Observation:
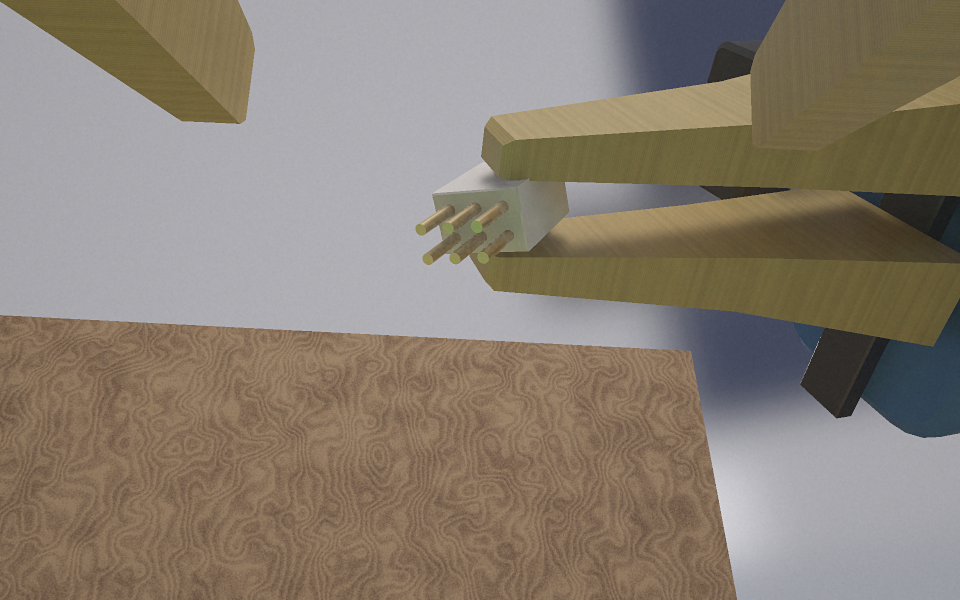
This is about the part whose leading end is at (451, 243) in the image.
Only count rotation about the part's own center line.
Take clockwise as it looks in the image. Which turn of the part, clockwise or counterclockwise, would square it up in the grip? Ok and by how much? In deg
20 degrees clockwise

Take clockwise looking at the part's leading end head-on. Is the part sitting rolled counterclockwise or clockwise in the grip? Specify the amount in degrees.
20 degrees counterclockwise
